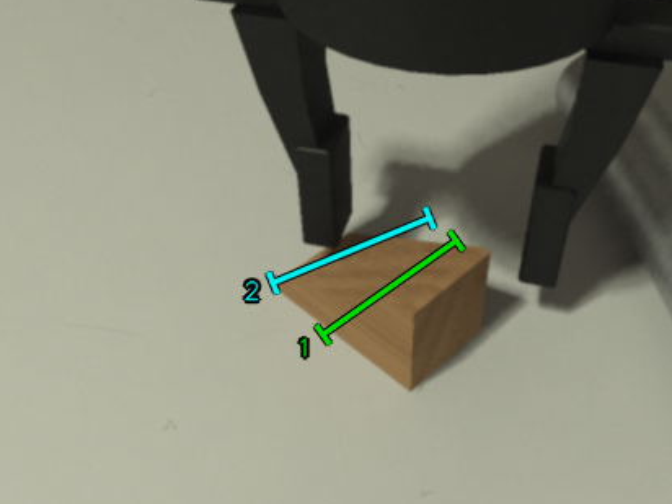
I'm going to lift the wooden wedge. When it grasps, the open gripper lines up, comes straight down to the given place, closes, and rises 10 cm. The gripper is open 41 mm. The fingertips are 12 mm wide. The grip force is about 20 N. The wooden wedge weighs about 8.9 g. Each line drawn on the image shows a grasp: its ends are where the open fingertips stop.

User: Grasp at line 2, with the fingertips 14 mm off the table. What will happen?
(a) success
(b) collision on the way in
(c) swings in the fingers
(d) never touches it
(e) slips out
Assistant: e
